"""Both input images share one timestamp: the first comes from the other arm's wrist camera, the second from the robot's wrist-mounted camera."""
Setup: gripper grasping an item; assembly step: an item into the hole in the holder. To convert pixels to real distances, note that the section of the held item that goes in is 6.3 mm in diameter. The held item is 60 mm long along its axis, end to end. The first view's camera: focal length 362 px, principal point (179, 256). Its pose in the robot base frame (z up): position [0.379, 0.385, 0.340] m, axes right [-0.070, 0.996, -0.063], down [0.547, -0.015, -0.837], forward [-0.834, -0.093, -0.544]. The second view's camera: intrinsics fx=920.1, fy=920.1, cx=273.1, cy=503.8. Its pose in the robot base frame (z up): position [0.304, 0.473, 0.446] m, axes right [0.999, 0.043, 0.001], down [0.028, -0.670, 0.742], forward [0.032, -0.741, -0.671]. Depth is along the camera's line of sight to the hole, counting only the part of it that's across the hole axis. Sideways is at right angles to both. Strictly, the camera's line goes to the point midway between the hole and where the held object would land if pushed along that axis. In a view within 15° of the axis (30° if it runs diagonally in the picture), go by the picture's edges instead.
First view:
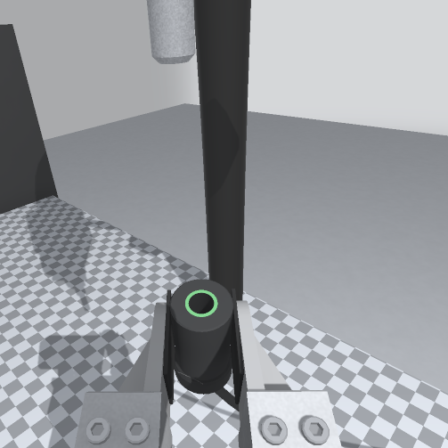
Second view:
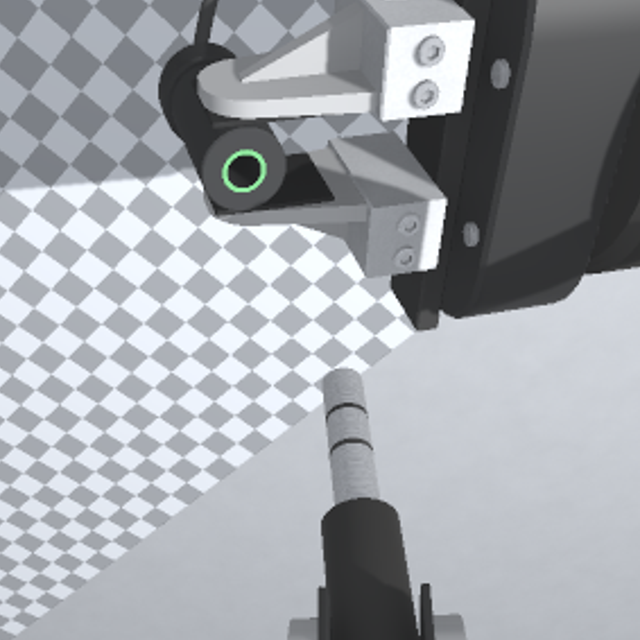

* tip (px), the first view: (174, 61)

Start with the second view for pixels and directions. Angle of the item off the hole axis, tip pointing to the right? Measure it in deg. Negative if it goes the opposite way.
12
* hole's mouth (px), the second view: (244, 171)
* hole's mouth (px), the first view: (201, 303)
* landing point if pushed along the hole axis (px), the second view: (245, 185)
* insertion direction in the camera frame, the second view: [-0.26, -0.71, 0.65]
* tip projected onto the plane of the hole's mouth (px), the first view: (190, 303)
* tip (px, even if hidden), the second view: (341, 379)
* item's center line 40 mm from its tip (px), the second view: (367, 583)

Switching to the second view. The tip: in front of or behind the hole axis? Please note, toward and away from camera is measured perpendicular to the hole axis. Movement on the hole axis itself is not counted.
behind

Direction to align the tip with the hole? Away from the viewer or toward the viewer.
toward
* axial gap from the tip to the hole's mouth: 62.5 mm
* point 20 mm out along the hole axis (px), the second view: (270, 223)
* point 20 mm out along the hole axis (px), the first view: (199, 254)

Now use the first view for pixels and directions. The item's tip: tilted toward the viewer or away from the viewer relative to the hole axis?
toward

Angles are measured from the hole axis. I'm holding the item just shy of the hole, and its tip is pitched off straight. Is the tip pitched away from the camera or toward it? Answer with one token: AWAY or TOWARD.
TOWARD
